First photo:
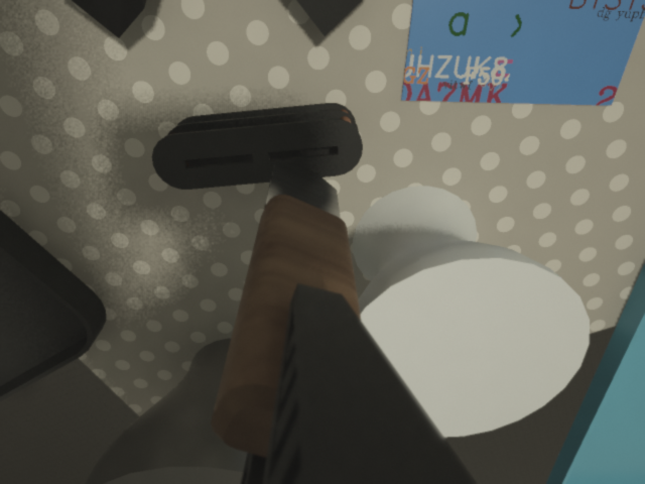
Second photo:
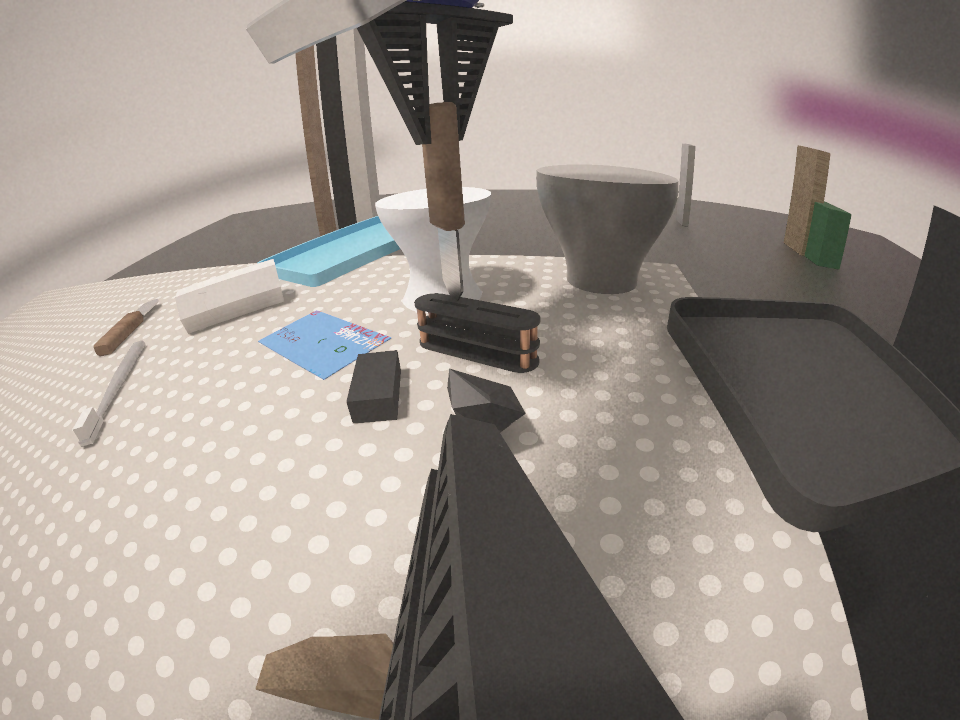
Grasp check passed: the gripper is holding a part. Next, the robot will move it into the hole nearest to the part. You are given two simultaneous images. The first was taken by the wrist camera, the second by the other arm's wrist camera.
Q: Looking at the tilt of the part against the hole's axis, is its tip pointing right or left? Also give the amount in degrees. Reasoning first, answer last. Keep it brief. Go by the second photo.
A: Tip at (454, 297)
50 mm back along its center line: (446, 212)
If it were straight, that would be at (447, 212)
The difference has a component of 1.0 px left
At about 1.89 px/mm, that's 1.0 / 1.89 = 0.5 mm
Its rear end leans asin(0.5 / 50) = 1° that way, so its tip points right
So: right, 1 degree
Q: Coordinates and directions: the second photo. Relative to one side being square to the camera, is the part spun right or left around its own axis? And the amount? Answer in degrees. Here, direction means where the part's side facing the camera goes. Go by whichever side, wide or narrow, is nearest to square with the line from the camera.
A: right, 24 degrees
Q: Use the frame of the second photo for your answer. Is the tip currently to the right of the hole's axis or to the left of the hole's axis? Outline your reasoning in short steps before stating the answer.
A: Tip at (454, 297), hole at (448, 302)
Gap along the axis ≈ 0.6 mm
Pushed straight in, it lands at (454, 298)
Its miss has a component of 5.7 px right
Scale that way ≈ 1.76 px/mm
Offset = 5.7 / 1.76 = 3.2 mm
So: right
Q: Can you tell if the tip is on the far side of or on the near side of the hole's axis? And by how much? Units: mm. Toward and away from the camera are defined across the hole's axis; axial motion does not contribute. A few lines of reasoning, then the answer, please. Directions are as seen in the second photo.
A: The second photo: tip at (454, 297), hole at (448, 302)
The first photo: tip at (306, 170), hole at (303, 153)
Let g be the gap along the axis, d the offset away from the second photo's camera, and s the offset to the right in the second photo
s ≈ 3.2 mm
In the second photo it looks 2.6 mm out along the axis: 0.91 g + 0.41 d = 2.6
In the first photo it looks 1.5 mm across the axis (right is positive): 0.71 d - 0.7 s = 1.5
Solving: g = 0.5 mm, d = 5.3 mm
So: far side, 5.3 mm
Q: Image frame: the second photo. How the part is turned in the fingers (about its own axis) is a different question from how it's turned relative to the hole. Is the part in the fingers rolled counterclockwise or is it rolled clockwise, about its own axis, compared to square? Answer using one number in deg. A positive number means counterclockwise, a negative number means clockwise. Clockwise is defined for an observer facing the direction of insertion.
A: -9
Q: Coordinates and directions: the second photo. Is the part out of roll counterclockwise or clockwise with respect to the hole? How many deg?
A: clockwise, 31 degrees
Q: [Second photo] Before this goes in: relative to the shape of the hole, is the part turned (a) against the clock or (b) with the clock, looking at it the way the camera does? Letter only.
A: b
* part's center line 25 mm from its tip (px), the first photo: (304, 197)
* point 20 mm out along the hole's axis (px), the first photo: (301, 173)
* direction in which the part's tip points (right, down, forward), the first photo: [-0.02, -0.50, 0.87]
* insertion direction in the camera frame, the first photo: [-0.02, -0.51, 0.86]
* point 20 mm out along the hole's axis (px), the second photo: (445, 269)
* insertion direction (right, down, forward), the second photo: [0.05, 0.84, 0.54]
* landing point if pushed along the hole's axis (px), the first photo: (306, 169)
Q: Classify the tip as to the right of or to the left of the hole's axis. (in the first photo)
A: right
